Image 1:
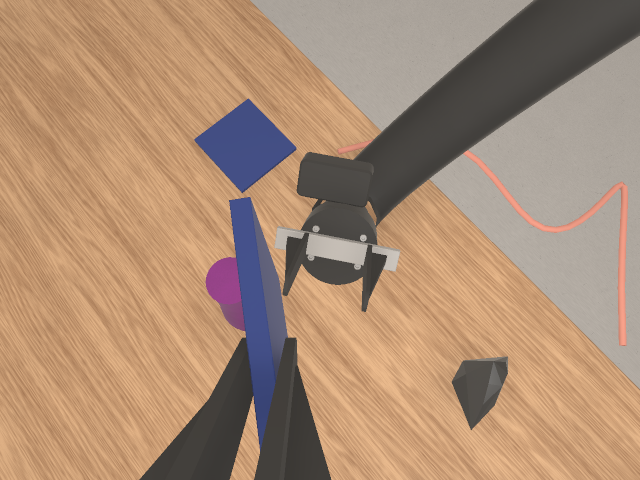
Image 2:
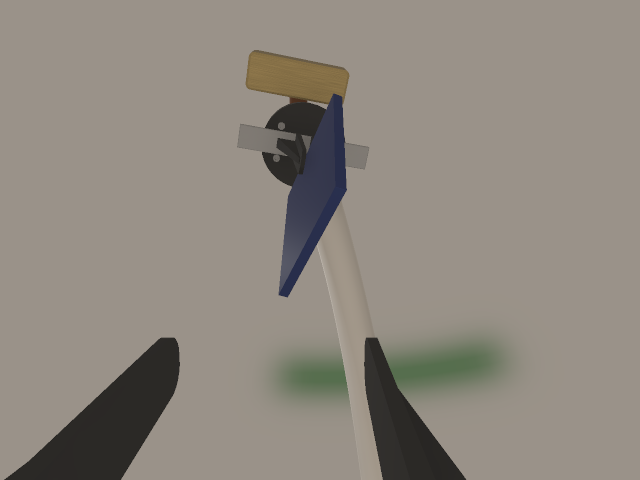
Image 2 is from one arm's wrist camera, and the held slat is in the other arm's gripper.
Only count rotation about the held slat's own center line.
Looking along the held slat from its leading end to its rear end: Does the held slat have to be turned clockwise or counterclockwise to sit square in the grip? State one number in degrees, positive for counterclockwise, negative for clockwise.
10
